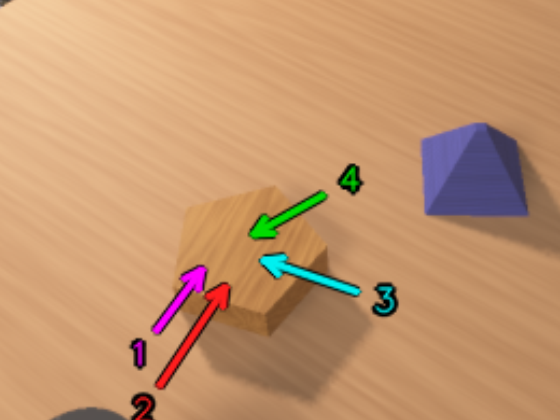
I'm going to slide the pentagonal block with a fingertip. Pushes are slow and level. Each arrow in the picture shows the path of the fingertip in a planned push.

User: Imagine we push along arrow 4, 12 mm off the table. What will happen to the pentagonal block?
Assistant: It slides, and turns counterclockwise by about 15° (seen from above).
